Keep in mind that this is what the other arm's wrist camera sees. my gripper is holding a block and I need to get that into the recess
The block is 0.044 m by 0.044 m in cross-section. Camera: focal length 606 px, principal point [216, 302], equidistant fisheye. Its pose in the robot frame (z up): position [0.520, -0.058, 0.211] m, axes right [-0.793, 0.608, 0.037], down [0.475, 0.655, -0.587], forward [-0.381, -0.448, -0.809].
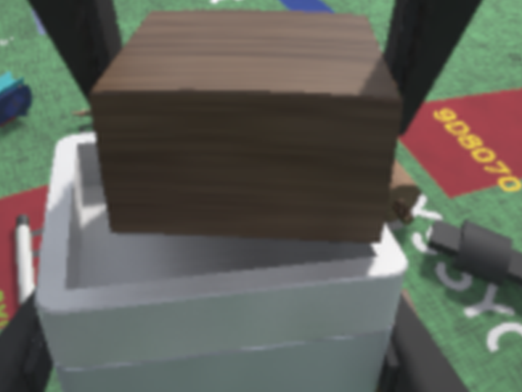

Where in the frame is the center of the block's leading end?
[251, 170]

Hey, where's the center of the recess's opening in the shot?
[204, 188]

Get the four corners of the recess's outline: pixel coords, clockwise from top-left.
[76, 143], [299, 123], [378, 256], [64, 290]

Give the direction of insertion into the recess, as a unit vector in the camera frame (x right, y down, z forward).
[0.01, 0.74, 0.67]

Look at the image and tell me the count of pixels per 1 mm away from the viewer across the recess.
2.8

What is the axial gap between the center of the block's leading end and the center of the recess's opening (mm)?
1.4

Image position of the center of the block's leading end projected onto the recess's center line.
[204, 182]

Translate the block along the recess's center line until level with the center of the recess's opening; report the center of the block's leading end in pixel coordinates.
[251, 176]

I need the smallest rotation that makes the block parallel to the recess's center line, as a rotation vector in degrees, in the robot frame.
[0, -1, 0]

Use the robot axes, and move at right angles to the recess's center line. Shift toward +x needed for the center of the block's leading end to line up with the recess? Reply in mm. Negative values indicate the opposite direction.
+9.6

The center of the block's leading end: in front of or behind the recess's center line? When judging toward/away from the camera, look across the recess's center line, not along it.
Behind

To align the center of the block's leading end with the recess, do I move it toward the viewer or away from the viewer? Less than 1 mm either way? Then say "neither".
Toward

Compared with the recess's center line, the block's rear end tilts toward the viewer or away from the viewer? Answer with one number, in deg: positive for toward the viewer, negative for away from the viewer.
+1

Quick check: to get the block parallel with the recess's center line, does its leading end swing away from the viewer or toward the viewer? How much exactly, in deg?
1° toward

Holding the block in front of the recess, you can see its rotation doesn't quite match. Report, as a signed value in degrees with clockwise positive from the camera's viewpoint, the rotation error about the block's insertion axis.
+15 degrees

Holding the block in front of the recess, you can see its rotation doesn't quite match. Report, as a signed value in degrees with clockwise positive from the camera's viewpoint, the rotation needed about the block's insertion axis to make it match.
-15 degrees

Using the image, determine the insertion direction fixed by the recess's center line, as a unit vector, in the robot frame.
[0.09, 0.19, -0.98]

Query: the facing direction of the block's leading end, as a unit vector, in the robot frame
[0.07, 0.20, -0.98]

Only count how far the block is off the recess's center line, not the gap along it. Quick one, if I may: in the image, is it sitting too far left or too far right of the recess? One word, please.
right

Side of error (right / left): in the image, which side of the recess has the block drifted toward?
Right

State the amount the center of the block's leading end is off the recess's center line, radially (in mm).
9.8
